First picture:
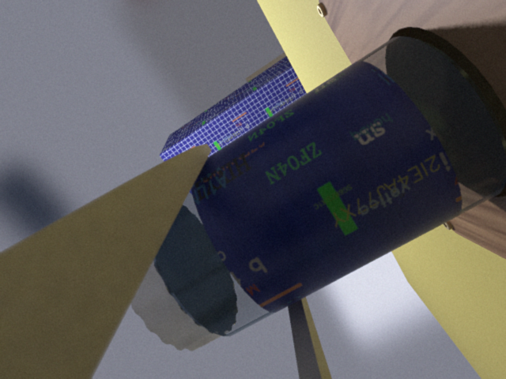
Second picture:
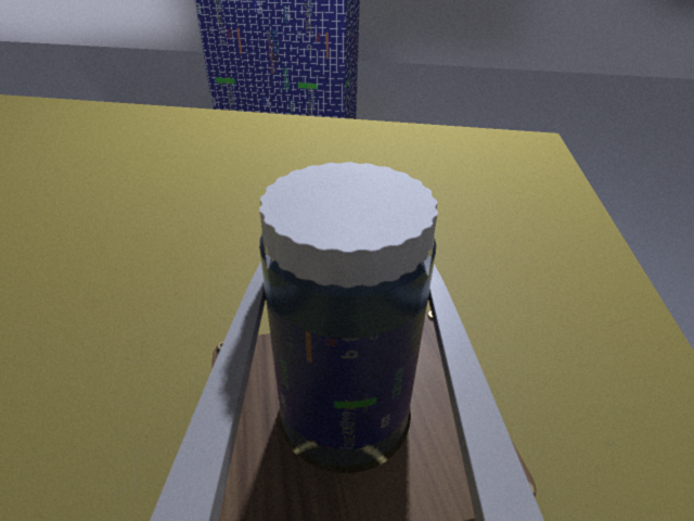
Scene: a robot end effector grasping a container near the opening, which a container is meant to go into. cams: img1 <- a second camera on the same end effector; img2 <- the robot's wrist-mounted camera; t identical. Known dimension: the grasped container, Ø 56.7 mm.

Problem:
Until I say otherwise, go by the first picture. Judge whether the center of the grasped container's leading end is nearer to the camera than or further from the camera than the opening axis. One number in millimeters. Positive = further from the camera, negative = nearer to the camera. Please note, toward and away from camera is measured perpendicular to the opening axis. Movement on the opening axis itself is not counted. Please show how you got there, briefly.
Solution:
The first picture: leading end at x=438, y=117, opening at x=440, y=116
The second picture: leading end at x=344, y=406, opening at x=345, y=408
Let g be the gap along the axis, d the offset away from the first picture's camera, and s the offset downward in the first picture
s ≈ -0.1 mm
In the first picture it looks 0.5 mm out along the axis: 0.93 g + 0.38 d = 0.5
In the second picture it looks 0.8 mm out along the axis: 0.56 g + 0.76 d - 0.32 s = 0.8
Solving: g = 0.2 mm, d = 0.9 mm
Final answer: 0.9
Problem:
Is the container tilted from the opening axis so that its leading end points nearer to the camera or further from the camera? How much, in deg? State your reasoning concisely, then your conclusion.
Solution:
If it were straight, the container would be seen about 68° from end-on
It's seen about 68° from end-on
Its tail end leans 68 - 68 = 0°
Final answer: 0°
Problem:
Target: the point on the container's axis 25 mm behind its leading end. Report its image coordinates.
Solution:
x=366, y=159
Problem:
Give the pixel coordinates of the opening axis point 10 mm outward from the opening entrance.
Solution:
x=410, y=133
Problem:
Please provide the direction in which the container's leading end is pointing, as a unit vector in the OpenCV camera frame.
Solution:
[0.84, -0.51, -0.16]
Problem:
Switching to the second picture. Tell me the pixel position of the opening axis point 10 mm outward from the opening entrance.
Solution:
x=345, y=394
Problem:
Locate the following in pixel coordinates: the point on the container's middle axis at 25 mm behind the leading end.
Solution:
x=345, y=370
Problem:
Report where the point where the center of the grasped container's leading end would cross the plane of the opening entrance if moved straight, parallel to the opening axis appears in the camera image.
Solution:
x=344, y=407
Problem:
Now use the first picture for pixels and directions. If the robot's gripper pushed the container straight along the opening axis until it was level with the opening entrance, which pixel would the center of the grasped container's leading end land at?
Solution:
x=439, y=116
